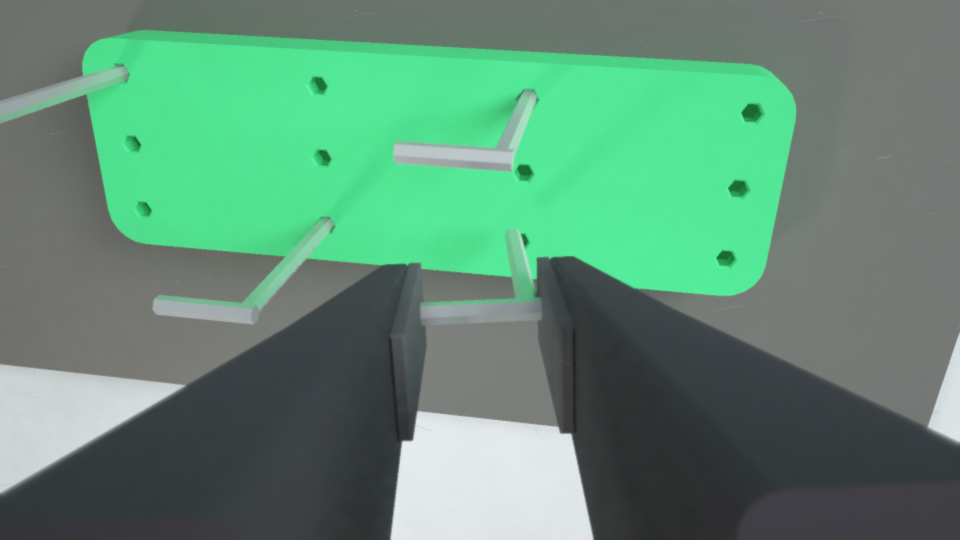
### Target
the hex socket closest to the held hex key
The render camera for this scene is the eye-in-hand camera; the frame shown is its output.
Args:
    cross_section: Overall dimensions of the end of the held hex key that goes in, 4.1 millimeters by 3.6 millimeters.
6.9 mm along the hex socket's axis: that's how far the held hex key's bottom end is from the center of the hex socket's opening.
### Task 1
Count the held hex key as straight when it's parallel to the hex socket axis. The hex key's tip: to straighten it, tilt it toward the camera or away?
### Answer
Toward, by 10°.
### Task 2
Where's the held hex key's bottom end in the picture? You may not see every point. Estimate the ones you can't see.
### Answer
(512, 234)
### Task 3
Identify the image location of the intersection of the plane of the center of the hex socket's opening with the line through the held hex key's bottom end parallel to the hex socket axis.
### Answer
(515, 224)
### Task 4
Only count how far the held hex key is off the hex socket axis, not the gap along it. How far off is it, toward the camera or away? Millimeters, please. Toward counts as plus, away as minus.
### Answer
+4 mm
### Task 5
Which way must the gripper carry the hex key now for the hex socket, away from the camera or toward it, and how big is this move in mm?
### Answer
Away from the camera, 4 mm.
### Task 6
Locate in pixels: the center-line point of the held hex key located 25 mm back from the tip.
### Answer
(518, 262)
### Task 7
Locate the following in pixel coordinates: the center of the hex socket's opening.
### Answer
(519, 241)
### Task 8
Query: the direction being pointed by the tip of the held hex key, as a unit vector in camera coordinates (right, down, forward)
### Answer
[-0.02, -0.28, 0.96]
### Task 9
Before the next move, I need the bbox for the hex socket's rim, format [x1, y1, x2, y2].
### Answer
[510, 234, 528, 249]
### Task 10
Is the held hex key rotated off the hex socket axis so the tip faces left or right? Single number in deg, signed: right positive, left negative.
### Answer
-7
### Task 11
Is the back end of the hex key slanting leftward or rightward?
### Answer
It slants rightward.
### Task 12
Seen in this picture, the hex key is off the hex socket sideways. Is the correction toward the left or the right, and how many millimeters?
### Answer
Toward the right, 2 mm
